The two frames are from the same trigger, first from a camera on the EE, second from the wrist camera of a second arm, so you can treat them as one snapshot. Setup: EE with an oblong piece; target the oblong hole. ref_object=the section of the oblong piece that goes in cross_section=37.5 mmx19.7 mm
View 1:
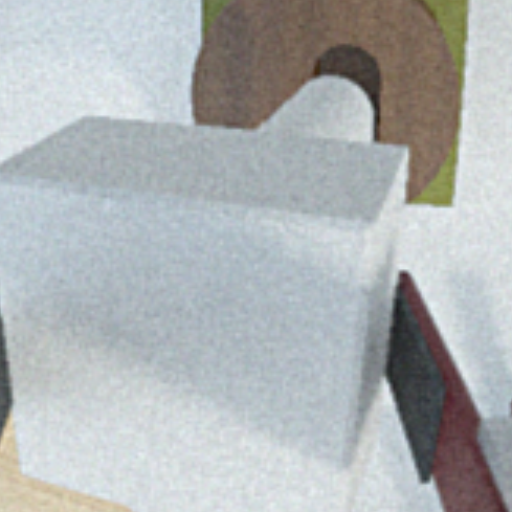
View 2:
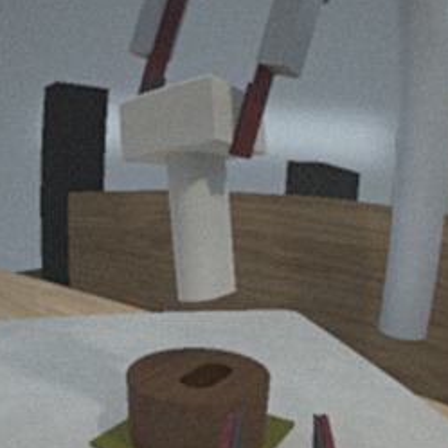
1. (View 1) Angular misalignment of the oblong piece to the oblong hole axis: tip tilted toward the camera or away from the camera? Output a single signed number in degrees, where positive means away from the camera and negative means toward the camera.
-1

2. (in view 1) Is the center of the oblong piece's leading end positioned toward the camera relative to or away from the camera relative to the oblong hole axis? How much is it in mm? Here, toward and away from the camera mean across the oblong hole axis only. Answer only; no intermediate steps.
Toward, 0.3 mm

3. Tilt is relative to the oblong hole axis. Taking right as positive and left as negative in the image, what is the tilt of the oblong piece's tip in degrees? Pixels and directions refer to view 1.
8°

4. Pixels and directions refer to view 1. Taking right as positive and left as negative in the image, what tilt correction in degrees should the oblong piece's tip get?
-8°

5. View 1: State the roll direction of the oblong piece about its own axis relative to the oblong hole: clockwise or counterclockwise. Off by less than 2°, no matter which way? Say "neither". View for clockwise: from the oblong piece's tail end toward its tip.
neither
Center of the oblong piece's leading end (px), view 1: x=330, y=152
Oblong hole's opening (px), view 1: x=345, y=108
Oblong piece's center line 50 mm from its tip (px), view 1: x=273, y=231
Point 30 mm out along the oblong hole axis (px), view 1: x=340, y=138
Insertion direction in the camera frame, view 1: [0.28, -0.34, 0.90]
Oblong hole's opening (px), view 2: x=207, y=374
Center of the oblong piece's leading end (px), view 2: x=208, y=294
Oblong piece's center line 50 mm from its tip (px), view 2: x=200, y=197
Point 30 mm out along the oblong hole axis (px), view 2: x=209, y=321
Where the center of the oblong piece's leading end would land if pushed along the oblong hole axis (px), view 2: x=205, y=373
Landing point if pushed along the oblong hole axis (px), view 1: x=340, y=106
